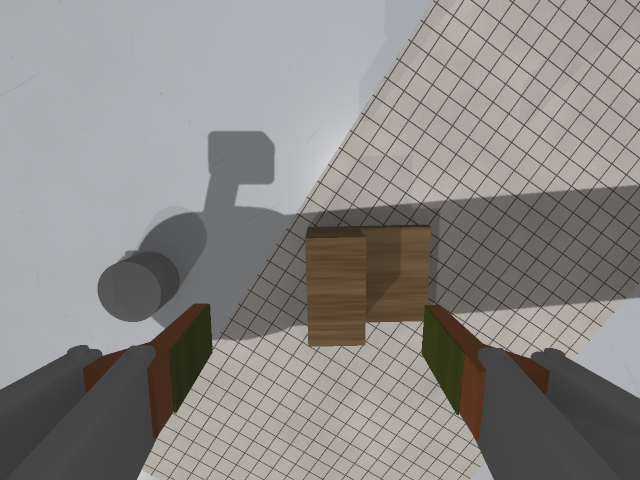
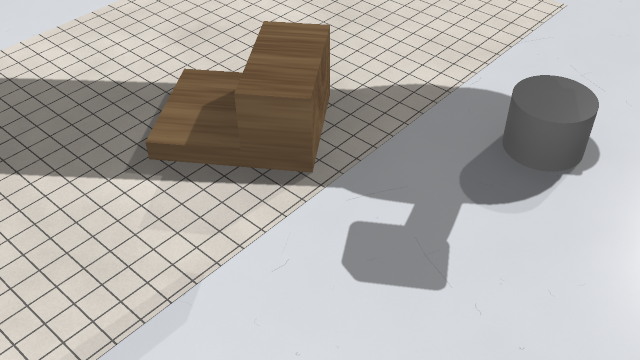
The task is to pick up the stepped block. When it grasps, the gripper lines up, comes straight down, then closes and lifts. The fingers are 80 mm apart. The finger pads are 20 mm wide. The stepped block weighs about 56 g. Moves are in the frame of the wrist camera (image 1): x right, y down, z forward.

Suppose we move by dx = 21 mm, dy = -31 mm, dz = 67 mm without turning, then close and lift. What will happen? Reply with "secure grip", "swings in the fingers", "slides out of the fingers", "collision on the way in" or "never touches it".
secure grip

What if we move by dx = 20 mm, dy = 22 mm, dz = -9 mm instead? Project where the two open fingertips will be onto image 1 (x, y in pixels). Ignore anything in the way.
(259, 396) and (486, 398)

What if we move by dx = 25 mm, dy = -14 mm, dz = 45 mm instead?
(287, 278) and (444, 279)

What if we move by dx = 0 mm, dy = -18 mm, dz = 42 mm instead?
(238, 270) and (397, 271)

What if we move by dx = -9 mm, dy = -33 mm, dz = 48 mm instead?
(223, 240) and (377, 241)

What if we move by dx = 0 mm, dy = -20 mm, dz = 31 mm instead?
(232, 267) and (402, 268)

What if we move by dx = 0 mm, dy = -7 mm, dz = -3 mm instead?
(208, 312) and (425, 314)

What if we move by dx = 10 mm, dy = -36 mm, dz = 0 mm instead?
(239, 233) and (450, 234)
